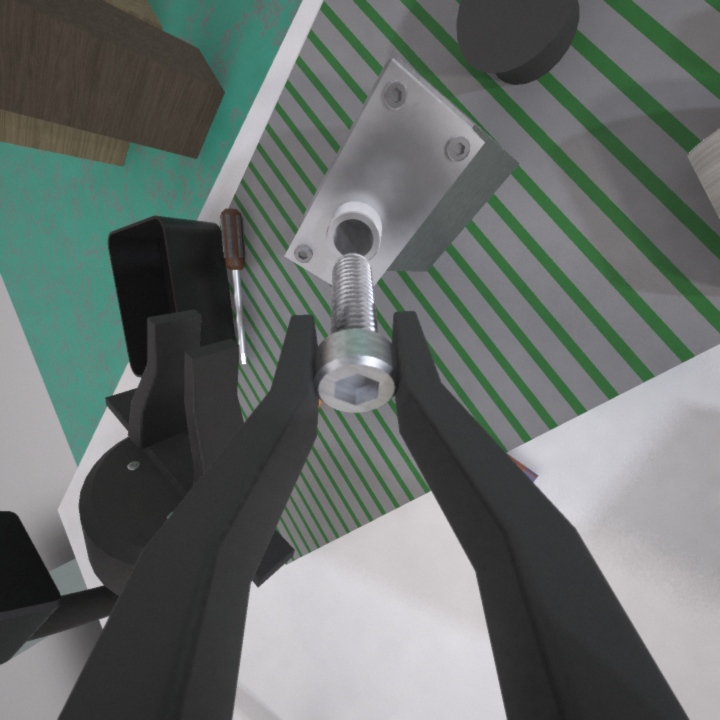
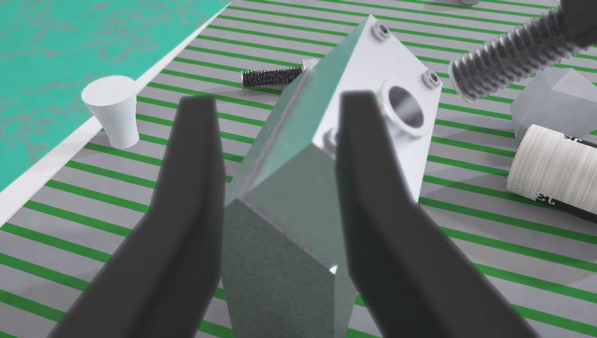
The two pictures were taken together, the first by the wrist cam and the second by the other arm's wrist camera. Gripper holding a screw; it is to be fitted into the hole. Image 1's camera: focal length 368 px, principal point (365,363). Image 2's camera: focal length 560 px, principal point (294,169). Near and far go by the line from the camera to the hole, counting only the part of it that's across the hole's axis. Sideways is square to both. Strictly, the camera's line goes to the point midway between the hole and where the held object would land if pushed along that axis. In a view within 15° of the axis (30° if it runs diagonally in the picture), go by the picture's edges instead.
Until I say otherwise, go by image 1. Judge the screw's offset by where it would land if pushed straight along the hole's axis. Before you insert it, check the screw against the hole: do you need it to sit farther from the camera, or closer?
Closer
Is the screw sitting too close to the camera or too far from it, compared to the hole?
Too far
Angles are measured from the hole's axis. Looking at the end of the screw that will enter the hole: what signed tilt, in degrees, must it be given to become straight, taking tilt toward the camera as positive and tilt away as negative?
-4°
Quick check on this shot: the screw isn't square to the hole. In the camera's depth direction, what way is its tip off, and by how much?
Toward the camera, 4°
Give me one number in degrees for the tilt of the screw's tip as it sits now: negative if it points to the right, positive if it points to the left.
+8°
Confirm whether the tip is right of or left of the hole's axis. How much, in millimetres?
right, 2 mm
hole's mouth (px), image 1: (353,239)
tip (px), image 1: (352,270)
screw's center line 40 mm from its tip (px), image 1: (355,367)
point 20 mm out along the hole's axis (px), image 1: (346,266)
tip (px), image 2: (460,82)
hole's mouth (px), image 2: (406,106)
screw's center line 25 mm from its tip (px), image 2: (562,31)
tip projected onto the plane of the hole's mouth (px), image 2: (411,116)
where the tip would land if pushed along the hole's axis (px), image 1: (356,247)
